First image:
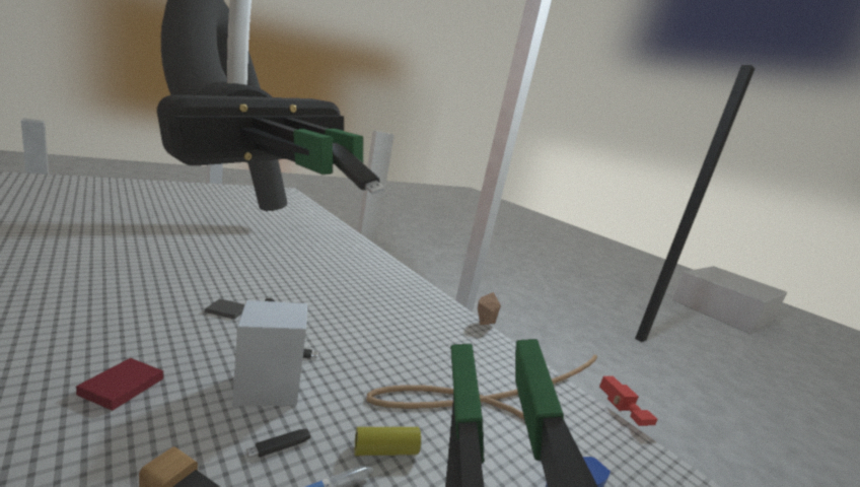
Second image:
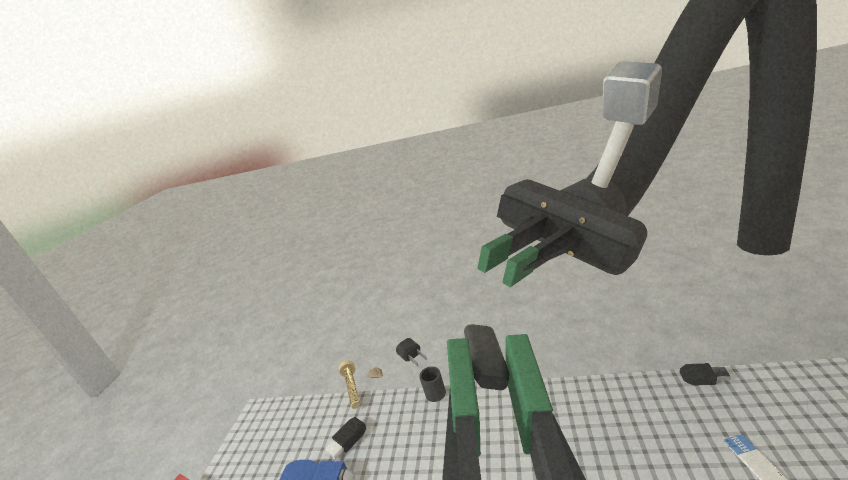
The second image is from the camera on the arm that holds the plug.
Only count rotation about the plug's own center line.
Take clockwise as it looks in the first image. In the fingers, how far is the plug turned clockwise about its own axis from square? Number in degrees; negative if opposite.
-11
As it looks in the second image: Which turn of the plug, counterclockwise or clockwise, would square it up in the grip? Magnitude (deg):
11 deg counterclockwise
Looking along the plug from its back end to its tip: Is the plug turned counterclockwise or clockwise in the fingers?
clockwise
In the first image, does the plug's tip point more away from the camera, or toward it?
toward
